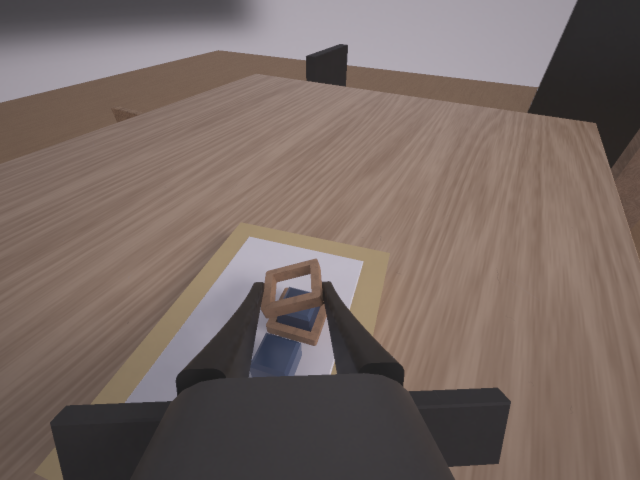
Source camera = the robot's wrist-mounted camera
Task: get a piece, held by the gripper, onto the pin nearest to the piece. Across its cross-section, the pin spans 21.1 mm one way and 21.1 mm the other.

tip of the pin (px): [298, 301]
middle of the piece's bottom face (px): [294, 291]
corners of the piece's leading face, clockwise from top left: [270, 279], [320, 266], [324, 305], [265, 319]
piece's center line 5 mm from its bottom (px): [291, 285]
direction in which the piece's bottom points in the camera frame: [0.28, 0.78, 0.56]
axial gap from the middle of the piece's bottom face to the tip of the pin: 13.8 mm
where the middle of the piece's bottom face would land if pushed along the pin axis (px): [295, 306]

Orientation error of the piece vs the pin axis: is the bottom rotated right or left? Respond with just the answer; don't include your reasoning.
right

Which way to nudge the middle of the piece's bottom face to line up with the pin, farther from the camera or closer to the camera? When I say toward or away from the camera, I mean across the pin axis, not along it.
farther

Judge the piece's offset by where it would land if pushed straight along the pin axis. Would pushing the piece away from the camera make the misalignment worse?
No

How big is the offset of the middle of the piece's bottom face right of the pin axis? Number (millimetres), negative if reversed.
-1.9

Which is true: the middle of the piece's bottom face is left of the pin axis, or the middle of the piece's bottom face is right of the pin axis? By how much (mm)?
left, 1.9 mm

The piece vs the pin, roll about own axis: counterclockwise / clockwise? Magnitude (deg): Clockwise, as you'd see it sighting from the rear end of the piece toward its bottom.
counterclockwise, 21.5°

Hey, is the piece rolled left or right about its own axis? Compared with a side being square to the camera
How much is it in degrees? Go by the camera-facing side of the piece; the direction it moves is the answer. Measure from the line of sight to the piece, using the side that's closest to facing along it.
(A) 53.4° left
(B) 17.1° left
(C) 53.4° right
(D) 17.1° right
B

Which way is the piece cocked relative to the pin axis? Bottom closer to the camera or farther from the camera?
closer
